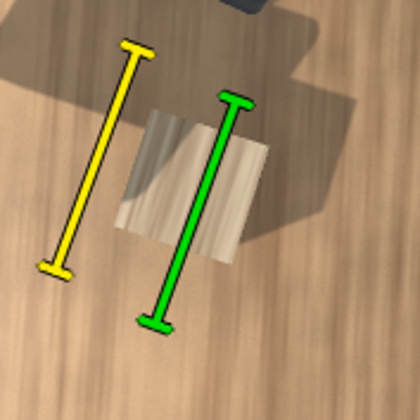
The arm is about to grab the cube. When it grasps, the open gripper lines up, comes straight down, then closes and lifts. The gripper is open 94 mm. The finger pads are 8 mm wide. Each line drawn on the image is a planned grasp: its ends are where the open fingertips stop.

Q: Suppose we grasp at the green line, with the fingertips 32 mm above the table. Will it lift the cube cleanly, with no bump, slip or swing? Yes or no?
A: Yes
